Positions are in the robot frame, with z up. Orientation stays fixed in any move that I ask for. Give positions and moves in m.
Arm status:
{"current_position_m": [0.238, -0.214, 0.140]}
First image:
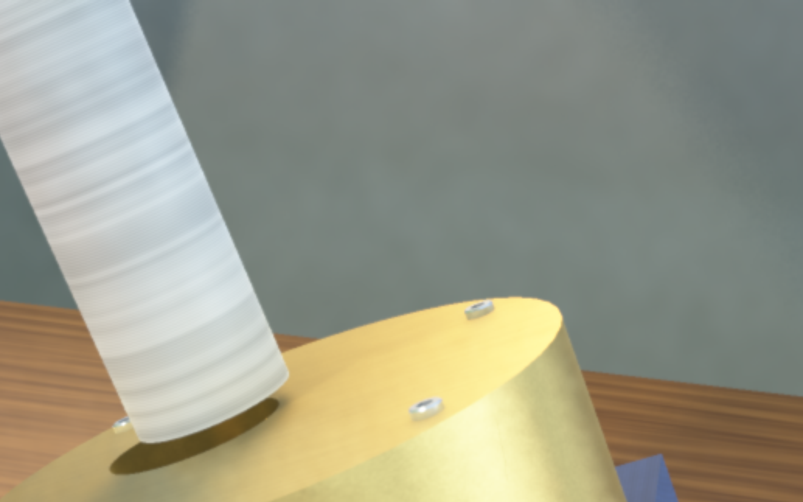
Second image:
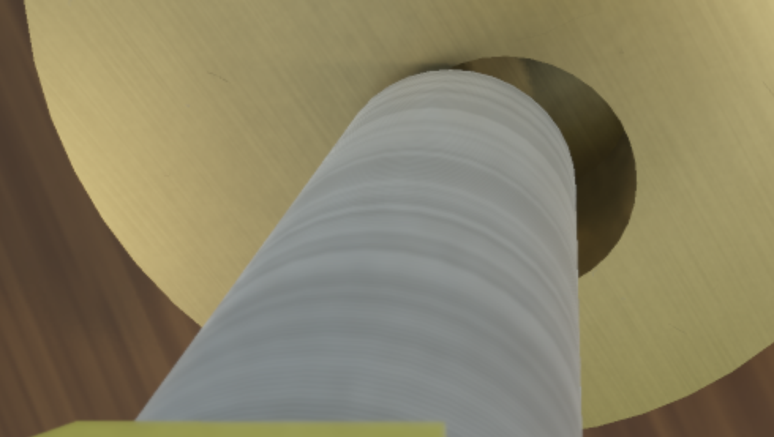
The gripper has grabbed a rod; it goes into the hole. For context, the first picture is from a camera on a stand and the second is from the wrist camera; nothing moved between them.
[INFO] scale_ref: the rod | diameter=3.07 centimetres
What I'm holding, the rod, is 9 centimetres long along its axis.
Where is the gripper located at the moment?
[0.238, -0.214, 0.140]
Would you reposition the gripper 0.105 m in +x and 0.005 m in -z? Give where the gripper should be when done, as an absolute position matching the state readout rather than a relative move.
[0.343, -0.214, 0.135]
